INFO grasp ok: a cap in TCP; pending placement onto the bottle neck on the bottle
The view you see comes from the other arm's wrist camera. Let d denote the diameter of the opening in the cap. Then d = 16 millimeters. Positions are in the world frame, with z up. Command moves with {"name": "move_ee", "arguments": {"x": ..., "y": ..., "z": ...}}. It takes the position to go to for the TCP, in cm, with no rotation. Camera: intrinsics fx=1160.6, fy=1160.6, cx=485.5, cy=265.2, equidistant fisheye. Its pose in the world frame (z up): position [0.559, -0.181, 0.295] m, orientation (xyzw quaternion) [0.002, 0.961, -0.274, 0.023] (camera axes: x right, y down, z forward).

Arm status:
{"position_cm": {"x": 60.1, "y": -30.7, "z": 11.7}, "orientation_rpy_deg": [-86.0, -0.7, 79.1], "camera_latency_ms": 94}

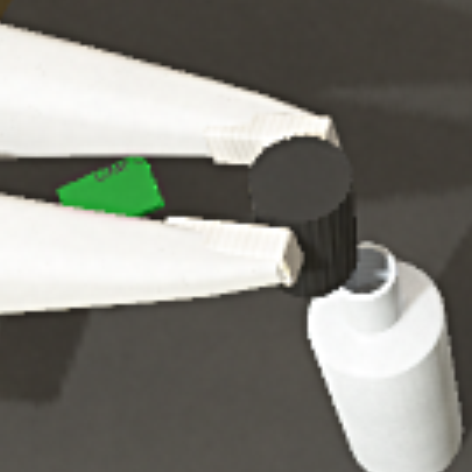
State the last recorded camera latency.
94 ms
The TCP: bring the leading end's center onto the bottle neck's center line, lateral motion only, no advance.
{"name": "move_ee", "arguments": {"x": 59.1, "y": -31.0, "z": 11.7}}
